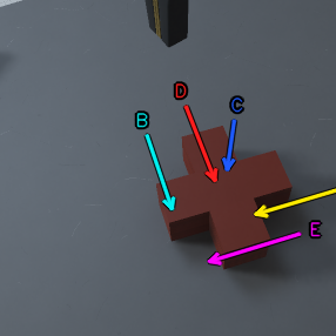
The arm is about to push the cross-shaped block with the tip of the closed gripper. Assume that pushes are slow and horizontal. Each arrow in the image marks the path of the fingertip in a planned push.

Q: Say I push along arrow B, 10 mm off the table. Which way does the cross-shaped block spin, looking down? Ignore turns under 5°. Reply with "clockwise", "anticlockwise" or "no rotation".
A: anticlockwise

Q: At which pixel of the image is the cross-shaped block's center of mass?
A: (223, 196)

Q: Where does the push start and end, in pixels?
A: From (147, 135) to (171, 208)
